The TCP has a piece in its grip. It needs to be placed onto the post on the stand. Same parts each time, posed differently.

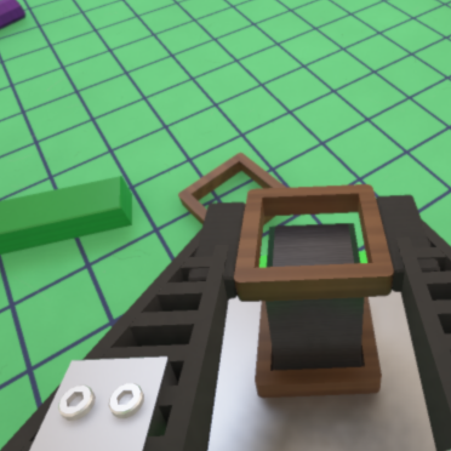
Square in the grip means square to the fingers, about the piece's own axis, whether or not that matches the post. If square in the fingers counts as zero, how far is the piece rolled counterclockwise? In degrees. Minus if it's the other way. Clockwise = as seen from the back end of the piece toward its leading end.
0

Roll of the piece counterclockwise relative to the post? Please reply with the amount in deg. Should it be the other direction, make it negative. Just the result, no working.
0

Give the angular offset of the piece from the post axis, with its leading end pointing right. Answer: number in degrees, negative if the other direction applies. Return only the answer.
0

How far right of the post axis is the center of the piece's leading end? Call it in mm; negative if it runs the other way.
0.0

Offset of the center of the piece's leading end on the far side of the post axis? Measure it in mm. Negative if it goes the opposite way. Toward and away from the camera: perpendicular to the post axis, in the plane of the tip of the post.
0.0

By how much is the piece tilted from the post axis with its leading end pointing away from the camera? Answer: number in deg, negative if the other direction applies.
0

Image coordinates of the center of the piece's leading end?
[312, 246]

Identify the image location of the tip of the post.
[312, 249]

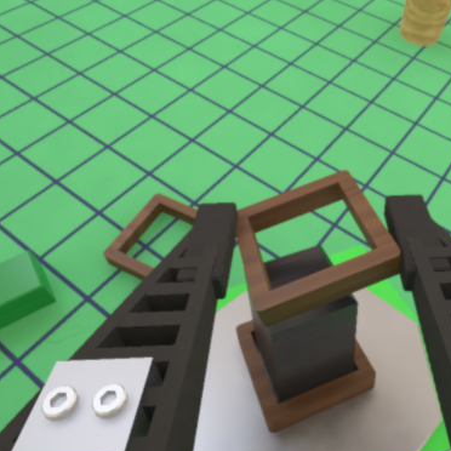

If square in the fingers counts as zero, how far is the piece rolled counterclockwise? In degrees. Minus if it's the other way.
16

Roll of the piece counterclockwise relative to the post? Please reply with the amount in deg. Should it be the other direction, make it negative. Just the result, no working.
-6

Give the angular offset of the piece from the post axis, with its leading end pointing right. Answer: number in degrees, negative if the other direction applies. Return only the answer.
11

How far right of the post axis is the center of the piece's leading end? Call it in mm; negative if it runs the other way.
4.6

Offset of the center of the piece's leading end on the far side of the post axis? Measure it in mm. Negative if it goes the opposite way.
1.4

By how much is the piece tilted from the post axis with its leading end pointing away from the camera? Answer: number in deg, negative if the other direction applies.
4

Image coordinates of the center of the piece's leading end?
[313, 248]

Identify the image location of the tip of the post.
[298, 280]

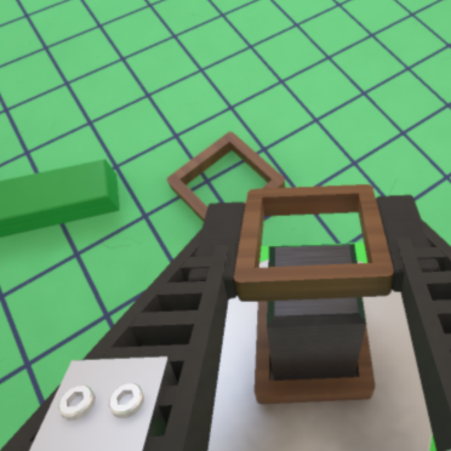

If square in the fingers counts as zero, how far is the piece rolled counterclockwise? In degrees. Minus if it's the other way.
0

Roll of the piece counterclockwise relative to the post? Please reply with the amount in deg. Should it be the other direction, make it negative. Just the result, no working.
-1

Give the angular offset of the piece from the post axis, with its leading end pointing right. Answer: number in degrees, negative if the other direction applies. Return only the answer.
3

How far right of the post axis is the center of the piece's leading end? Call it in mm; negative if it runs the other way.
-0.7

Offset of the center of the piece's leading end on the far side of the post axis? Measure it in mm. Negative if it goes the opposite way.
6.2

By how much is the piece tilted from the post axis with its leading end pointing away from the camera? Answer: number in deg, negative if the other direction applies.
-10

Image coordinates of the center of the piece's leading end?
[312, 246]

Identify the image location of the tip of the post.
[314, 278]

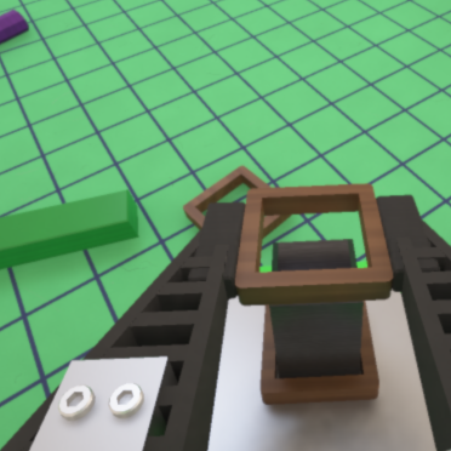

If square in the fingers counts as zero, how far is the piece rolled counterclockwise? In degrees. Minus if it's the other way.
0

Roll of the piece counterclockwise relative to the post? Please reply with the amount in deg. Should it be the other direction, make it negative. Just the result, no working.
-1

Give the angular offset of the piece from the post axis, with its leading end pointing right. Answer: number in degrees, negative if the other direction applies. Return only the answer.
0

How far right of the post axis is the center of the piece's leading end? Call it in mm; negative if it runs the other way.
-0.2

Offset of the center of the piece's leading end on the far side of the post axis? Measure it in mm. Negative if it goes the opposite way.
-2.6

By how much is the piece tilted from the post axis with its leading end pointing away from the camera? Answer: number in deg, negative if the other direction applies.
3

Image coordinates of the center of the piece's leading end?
[312, 247]

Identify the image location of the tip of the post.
[314, 265]

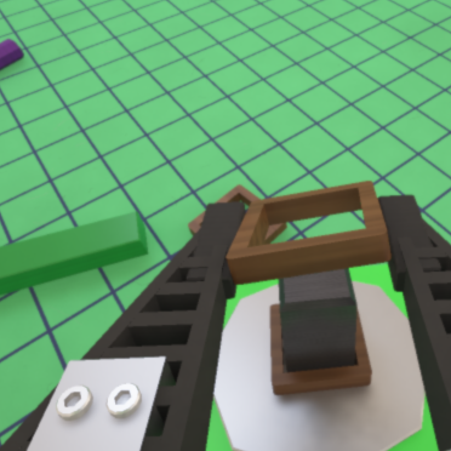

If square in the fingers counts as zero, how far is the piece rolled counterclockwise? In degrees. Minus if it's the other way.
-3

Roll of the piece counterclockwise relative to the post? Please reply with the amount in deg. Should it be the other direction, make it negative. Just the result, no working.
-6

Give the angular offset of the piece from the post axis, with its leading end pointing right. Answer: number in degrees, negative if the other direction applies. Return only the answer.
9

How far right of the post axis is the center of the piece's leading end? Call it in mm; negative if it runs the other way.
0.2

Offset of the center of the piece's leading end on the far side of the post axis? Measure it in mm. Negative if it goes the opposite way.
-18.4

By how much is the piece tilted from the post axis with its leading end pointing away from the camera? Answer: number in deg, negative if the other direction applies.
-16

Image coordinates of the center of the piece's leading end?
[313, 238]

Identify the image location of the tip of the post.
[314, 275]

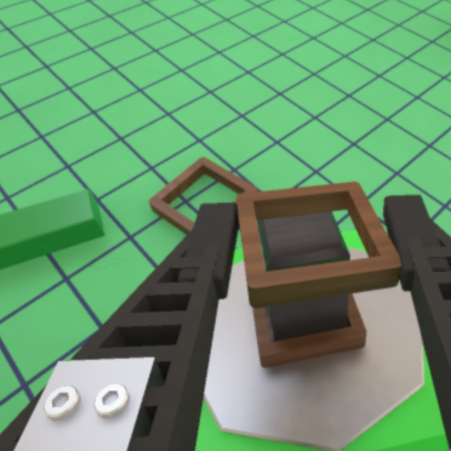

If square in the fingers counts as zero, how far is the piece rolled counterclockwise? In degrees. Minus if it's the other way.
11

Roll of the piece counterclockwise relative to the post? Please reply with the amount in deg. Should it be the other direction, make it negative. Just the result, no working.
0

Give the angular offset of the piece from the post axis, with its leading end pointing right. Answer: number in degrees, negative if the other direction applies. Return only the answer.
-2

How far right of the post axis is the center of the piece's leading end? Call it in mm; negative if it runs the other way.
3.0

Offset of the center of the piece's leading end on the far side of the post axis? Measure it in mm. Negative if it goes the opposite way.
-17.1

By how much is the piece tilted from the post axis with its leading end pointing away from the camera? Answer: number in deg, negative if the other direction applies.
0

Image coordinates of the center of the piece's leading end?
[311, 246]

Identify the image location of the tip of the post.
[300, 229]
